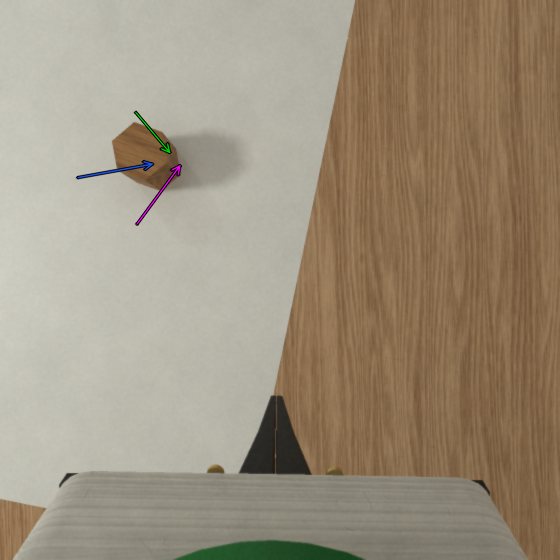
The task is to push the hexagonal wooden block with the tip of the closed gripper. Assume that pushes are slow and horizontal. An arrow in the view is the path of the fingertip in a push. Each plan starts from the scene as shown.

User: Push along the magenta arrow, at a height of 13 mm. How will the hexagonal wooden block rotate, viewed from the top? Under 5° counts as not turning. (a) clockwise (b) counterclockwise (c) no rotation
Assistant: b

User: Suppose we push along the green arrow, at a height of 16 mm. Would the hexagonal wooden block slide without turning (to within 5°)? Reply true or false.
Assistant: false
